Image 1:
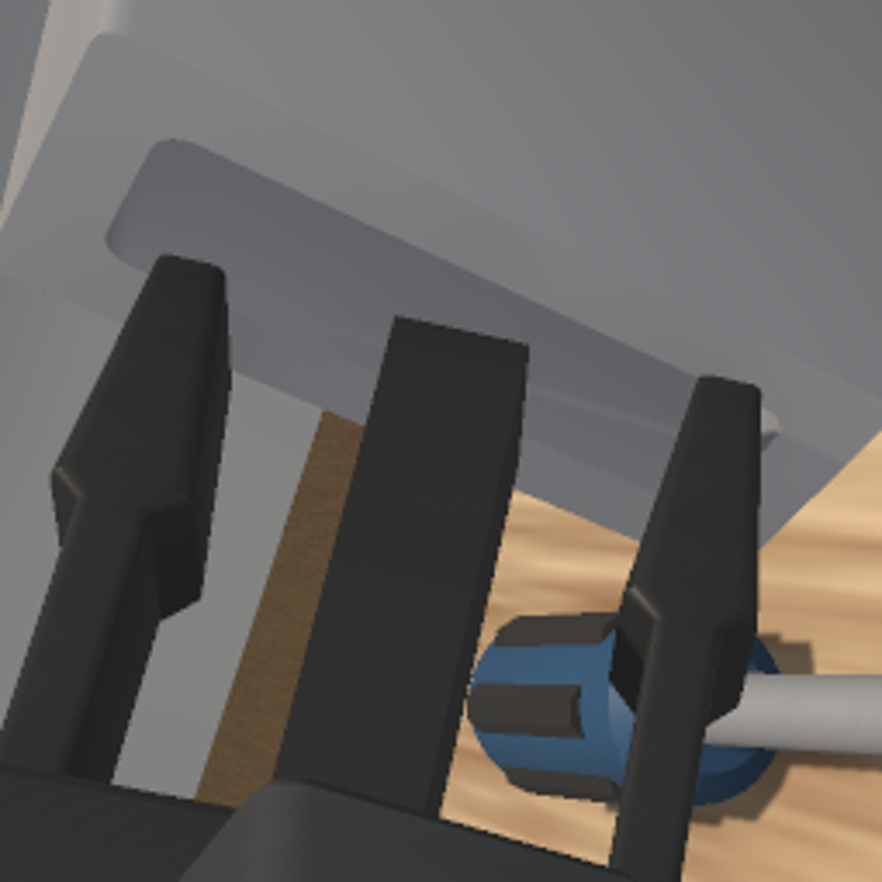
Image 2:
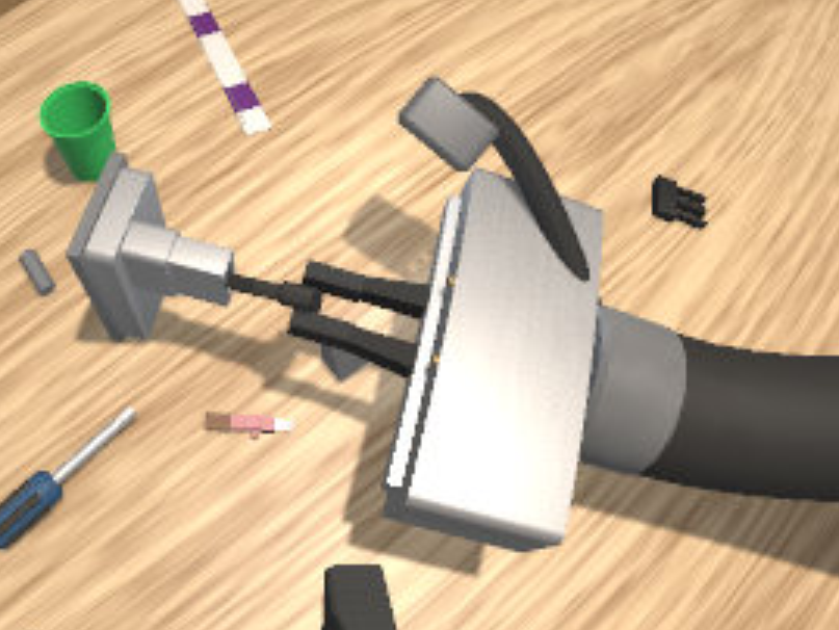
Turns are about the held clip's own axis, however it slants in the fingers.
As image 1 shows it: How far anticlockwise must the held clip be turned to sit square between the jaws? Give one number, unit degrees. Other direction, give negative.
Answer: -23
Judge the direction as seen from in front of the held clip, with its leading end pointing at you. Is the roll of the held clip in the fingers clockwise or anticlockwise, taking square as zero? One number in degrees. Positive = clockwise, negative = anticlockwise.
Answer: 23
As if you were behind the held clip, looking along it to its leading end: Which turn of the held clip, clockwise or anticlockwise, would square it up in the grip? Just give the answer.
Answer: Clockwise
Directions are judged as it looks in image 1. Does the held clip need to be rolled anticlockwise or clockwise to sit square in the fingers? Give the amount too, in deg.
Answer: Clockwise, 23°
